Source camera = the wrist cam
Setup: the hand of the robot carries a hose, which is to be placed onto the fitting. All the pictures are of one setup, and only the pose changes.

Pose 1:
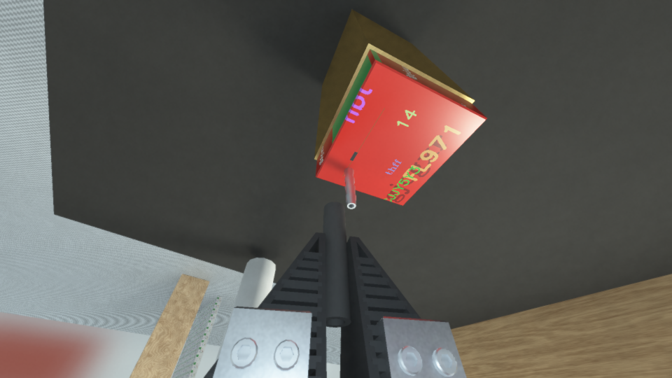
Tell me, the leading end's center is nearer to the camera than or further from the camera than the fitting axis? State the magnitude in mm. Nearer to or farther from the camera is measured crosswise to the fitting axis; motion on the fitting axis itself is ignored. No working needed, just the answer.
1.9 mm nearer
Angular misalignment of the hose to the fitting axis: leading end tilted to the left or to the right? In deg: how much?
1 deg left
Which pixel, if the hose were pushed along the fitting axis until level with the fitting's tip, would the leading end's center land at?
(334, 203)

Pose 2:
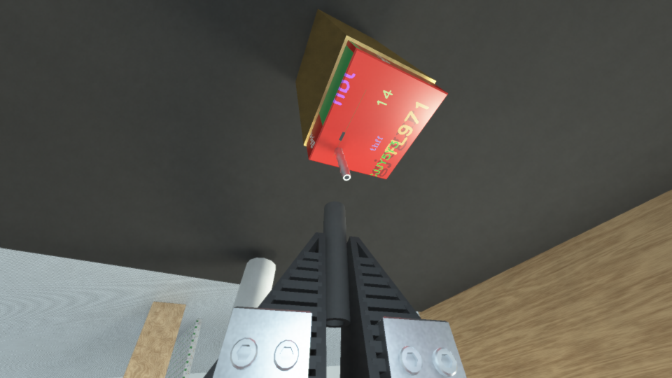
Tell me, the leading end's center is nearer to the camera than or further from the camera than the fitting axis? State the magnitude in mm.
4.1 mm nearer
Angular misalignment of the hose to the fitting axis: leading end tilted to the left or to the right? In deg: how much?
9 deg right
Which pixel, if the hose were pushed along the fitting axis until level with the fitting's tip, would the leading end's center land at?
(327, 176)

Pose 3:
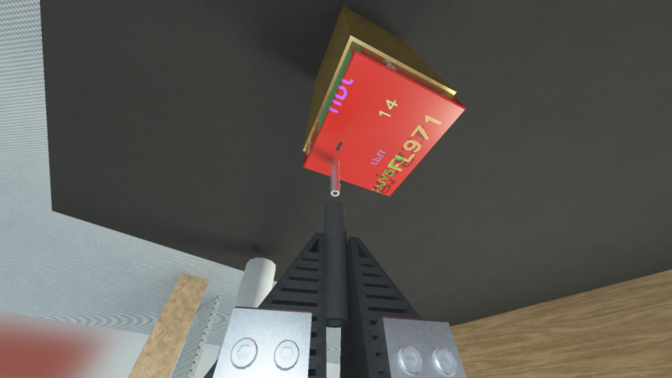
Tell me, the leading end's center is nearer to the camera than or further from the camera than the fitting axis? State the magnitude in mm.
0.1 mm nearer
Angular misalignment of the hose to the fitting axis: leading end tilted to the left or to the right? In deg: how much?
0 deg
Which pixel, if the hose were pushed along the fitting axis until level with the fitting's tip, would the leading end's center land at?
(335, 193)

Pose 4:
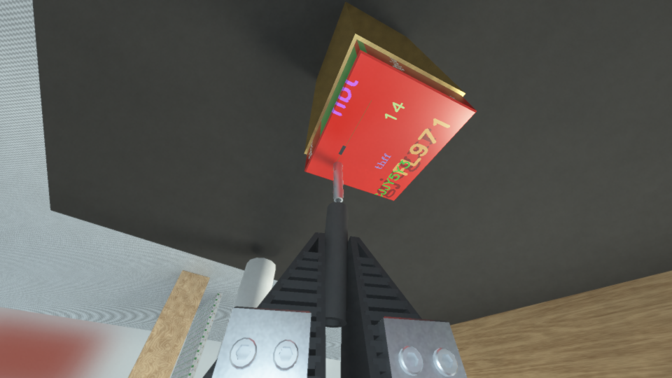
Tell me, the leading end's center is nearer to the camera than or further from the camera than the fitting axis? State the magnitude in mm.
1.2 mm further
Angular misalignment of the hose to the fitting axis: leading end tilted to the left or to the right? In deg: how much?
3 deg right
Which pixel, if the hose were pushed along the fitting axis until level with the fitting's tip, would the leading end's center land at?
(337, 202)

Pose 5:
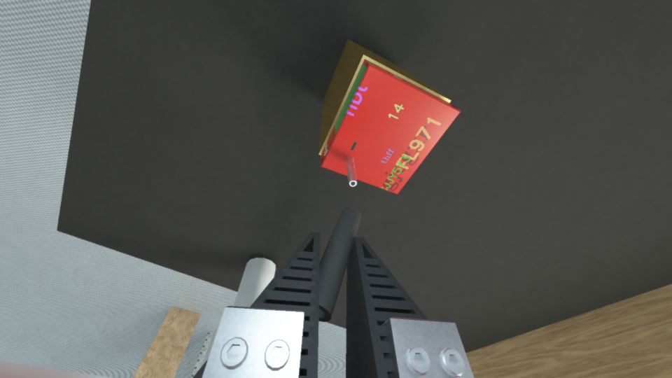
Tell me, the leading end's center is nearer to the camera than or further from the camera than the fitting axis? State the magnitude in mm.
0.9 mm nearer
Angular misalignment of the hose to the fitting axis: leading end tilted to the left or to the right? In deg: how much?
17 deg right
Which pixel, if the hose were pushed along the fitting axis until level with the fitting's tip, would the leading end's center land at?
(347, 182)

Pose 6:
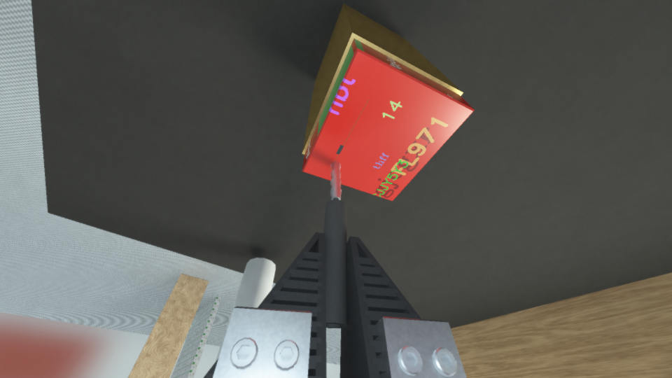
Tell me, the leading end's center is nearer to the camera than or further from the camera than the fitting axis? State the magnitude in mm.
0.0 mm
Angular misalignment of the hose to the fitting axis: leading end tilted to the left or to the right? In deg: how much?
2 deg right
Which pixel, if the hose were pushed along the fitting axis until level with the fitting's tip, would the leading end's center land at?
(336, 199)

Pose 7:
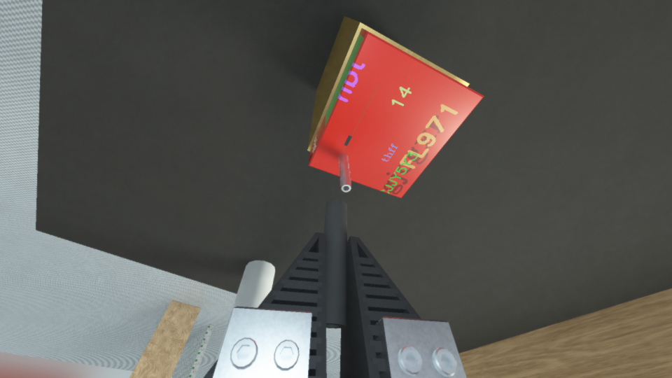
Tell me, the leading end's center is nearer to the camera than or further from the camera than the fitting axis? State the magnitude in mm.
6.5 mm further
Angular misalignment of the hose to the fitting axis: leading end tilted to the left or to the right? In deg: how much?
4 deg right
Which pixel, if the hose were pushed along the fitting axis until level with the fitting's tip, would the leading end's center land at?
(336, 200)

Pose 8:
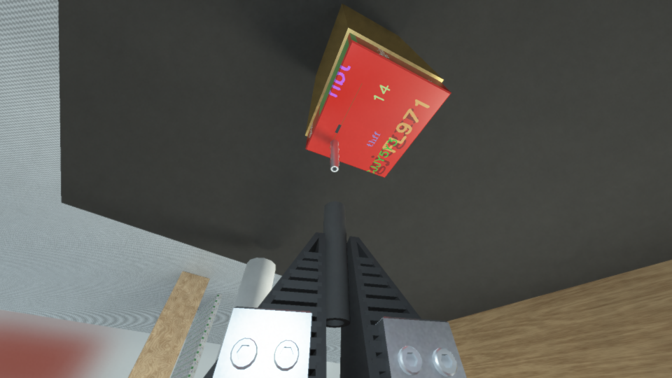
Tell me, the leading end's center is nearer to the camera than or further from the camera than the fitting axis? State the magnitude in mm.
0.0 mm
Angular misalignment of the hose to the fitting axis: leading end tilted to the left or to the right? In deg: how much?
0 deg
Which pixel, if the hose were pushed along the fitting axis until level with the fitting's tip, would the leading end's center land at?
(334, 169)
